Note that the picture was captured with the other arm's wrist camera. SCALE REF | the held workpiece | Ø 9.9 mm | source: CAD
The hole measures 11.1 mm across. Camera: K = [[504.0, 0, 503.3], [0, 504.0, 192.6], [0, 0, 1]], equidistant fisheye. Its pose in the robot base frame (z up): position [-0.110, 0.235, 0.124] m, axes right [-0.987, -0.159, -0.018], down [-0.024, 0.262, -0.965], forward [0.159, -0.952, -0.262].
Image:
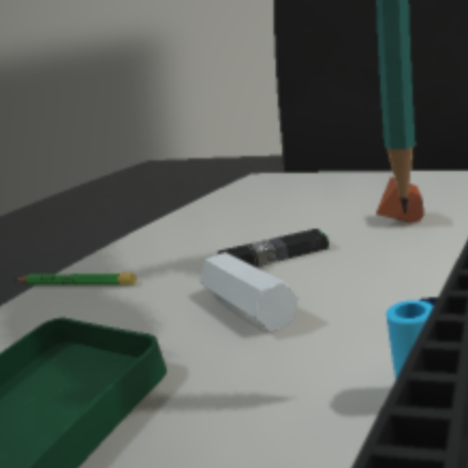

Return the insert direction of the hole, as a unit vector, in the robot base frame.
[0.00, 0.00, -1.00]
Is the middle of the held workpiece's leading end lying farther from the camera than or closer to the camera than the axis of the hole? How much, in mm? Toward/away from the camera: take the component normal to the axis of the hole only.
3.1 mm farther
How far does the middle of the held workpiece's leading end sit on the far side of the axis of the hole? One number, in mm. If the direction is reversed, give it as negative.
3.1
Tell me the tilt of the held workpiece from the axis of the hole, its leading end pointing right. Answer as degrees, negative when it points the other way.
1
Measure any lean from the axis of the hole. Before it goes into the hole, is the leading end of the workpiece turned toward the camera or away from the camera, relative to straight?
away
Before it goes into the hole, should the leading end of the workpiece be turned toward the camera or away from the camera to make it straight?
toward
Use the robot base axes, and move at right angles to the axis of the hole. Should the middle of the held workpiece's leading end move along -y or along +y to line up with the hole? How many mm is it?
3.3 mm +y
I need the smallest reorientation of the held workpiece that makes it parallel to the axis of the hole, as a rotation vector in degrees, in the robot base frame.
[4, 1, 0]
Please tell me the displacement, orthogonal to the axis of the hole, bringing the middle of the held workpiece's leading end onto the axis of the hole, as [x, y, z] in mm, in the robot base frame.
[0.2, 3.3, 0.0]
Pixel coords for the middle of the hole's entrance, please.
(410, 310)
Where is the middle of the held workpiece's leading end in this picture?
(405, 212)
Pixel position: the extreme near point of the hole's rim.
(411, 318)
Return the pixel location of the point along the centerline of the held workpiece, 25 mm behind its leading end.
(399, 139)
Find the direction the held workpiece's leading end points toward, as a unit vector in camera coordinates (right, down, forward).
[0.01, 0.94, 0.33]
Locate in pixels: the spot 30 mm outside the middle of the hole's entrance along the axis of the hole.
(402, 231)
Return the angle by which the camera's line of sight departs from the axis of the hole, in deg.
62
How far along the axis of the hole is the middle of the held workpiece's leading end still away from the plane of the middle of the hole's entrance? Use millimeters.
35.4 mm
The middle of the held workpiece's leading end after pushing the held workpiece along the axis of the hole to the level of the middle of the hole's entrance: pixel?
(413, 306)
